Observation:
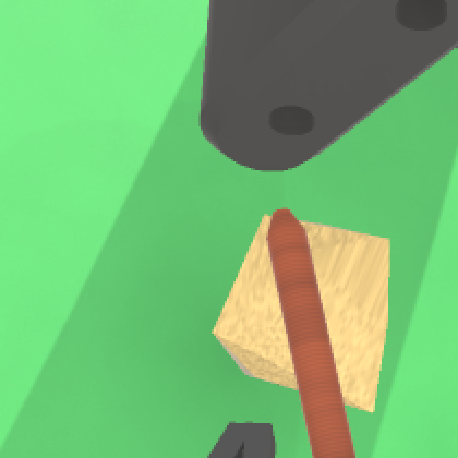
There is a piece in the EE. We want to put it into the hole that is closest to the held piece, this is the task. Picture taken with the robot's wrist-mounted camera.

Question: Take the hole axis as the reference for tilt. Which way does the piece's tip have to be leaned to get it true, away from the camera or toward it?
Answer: Away
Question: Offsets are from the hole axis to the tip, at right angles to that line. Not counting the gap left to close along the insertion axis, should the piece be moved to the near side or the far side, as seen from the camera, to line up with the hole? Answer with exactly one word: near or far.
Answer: far
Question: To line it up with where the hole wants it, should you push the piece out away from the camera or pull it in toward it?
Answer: Push out
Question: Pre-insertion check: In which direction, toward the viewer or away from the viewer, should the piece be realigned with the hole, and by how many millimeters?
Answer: Away from the viewer, 5.7 mm
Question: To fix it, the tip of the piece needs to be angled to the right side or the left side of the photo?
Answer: It needs to be angled to the right side.
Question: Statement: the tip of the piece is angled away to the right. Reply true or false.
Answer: false
